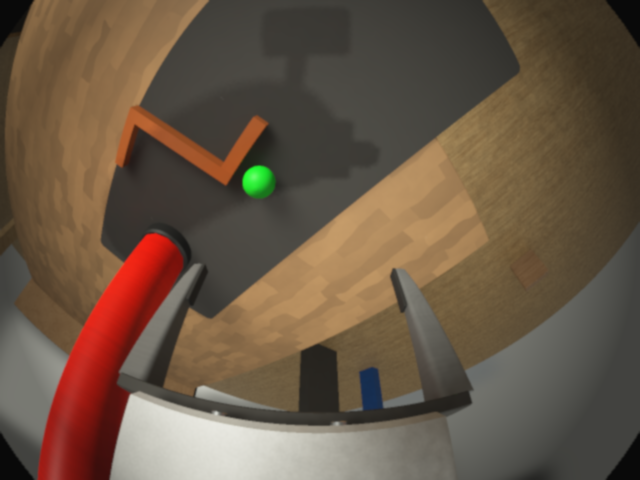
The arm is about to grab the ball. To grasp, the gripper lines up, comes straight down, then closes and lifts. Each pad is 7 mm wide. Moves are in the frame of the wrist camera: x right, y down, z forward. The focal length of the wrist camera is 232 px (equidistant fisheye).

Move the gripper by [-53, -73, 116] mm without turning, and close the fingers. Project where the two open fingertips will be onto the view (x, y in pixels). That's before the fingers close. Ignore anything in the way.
[215, 189] and [307, 187]

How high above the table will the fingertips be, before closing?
20 mm

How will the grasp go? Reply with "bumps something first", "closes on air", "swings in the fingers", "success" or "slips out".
success

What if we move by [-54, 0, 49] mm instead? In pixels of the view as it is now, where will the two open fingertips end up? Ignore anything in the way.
[179, 258] and [300, 263]

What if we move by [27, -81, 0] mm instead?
[254, 130] and [426, 139]
